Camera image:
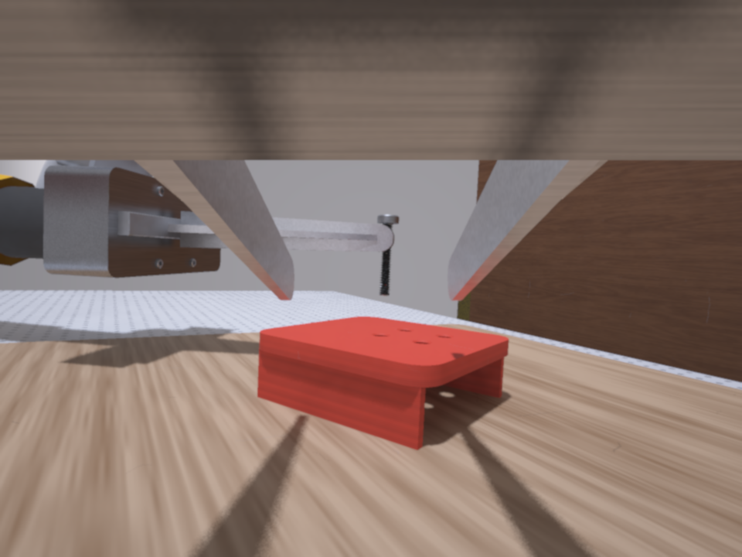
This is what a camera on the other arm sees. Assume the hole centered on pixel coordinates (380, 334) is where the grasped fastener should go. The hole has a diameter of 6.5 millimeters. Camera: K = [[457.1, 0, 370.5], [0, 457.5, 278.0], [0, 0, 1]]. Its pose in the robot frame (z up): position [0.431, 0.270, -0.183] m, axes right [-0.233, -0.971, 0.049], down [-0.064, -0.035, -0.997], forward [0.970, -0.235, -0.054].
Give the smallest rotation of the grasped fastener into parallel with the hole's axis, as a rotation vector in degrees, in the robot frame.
[0, 0, 0]

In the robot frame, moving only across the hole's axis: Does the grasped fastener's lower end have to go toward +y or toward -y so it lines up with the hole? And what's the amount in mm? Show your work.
Move to the right ≈ -0.7 mm, along [-0.26, -0.96, 0.00]
Move away from the viewer ≈ -53.2 mm, along [0.96, -0.26, 0.00]
y: -0.7 × -0.96 + -53.2 × -0.26 = 14.5 mm
Answer: 14.5 mm +y

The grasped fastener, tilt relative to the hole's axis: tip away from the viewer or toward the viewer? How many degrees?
0 degrees

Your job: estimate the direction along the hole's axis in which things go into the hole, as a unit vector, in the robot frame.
[0.00, 0.00, -1.00]

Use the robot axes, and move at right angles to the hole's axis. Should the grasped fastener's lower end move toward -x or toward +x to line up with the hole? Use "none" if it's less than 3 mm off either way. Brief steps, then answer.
Move to the right ≈ -0.7 mm, along [-0.26, -0.96, 0.00]
Move away from the viewer ≈ -53.2 mm, along [0.96, -0.26, 0.00]
x: -0.7 × -0.26 + -53.2 × 0.96 = -50.9 mm
Answer: -x
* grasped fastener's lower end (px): (384, 295)
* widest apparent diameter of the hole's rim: 16 px
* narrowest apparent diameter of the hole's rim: 3 px
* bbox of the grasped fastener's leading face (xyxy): [378, 294, 389, 295]
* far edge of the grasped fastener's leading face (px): (384, 294)
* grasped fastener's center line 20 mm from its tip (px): (386, 257)
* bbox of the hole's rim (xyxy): [372, 333, 388, 336]
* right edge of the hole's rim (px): (388, 335)
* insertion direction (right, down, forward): [-0.05, 1.00, 0.05]
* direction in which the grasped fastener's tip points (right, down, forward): [-0.05, 1.00, 0.05]
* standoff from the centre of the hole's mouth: 11.7 mm
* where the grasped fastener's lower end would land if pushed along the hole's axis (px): (383, 317)
